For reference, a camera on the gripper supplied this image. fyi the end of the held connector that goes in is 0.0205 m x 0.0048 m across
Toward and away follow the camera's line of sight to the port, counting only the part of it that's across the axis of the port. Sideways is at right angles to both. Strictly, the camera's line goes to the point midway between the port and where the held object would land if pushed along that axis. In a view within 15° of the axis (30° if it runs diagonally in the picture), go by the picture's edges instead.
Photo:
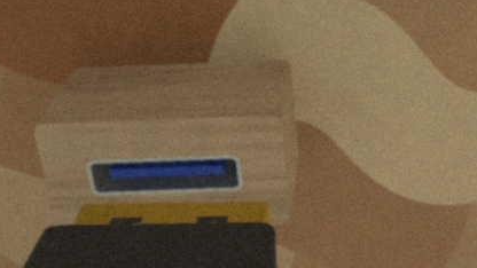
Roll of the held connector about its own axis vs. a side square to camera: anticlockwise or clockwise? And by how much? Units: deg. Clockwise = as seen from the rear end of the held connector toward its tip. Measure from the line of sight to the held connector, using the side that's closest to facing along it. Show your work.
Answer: Across its tip, its midline runs from (83, 221) to (270, 218)
Square to the camera, that would run from (85, 195) to (266, 243)
So it's rolled about 19° anticlockwise
Answer: Anticlockwise, 19°
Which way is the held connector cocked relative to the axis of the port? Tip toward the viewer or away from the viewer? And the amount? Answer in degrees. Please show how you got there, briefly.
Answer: If it were straight, the held connector would be seen about 43° from end-on
It's seen about 38° from end-on
Its rear end leans 43 - 38 = 5° toward the viewer, so its tip points away from the viewer
Answer: Away, 5°
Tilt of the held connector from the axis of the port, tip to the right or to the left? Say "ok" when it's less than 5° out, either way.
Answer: ok
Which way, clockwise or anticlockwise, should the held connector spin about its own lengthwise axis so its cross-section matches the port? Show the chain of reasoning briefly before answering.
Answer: Across its tip, its midline runs from (83, 221) to (270, 218)
Matched to the port, that would run from (84, 225) to (270, 214)
So it's rolled about 3° clockwise
Answer: Anticlockwise
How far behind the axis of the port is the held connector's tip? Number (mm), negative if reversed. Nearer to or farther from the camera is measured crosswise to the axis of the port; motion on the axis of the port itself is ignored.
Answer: -12.9
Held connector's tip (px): (177, 219)
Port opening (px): (165, 175)
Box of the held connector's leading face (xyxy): [81, 199, 271, 239]
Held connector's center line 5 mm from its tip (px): (167, 250)
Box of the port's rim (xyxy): [89, 158, 239, 192]
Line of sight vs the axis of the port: 40°
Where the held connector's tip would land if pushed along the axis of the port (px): (212, 109)
